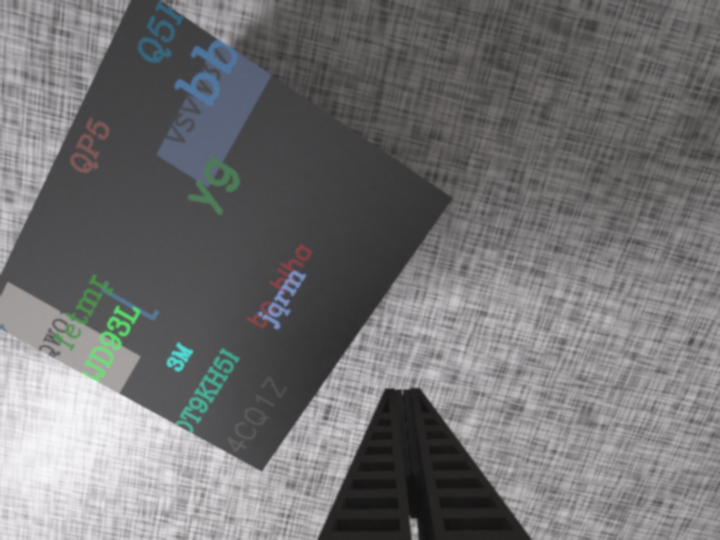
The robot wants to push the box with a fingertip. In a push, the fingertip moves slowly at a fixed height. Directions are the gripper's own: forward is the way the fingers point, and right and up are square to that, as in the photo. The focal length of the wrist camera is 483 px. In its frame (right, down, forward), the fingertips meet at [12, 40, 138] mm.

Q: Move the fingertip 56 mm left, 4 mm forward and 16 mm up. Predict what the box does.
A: It slides, and turns clockwise by about 35° (seen from above).

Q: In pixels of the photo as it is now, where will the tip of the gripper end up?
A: [200, 359]

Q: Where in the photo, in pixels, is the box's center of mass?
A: [243, 233]

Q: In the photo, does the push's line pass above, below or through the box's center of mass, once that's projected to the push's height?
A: Below it

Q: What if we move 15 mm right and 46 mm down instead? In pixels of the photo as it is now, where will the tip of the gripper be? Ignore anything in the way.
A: [442, 514]

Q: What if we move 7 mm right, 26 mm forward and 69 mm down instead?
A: [411, 489]

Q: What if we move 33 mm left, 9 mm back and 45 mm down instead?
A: [294, 538]

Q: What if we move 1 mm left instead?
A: [399, 409]
